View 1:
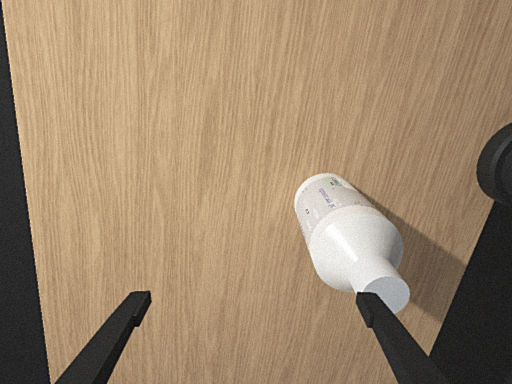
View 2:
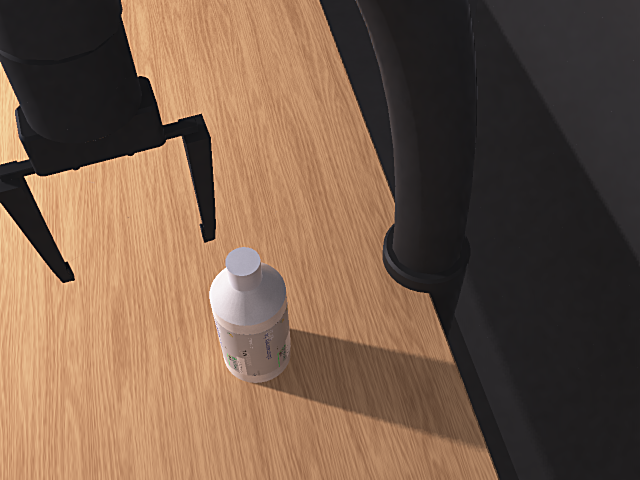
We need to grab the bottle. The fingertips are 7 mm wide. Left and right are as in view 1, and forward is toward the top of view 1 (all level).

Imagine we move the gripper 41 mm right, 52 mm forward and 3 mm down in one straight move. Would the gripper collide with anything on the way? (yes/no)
no

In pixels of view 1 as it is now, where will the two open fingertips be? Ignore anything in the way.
[232, 193] and [457, 194]

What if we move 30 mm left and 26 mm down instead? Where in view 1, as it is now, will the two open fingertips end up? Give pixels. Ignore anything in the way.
[115, 266] and [289, 267]

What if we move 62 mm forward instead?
[134, 173] and [372, 174]

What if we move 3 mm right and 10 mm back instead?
[160, 311] and [360, 312]

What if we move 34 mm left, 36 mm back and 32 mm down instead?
[121, 310] and [279, 311]

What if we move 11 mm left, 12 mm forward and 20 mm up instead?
[103, 304] and [347, 305]

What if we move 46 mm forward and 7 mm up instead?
[132, 213] and [373, 214]

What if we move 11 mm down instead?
[158, 282] and [348, 283]
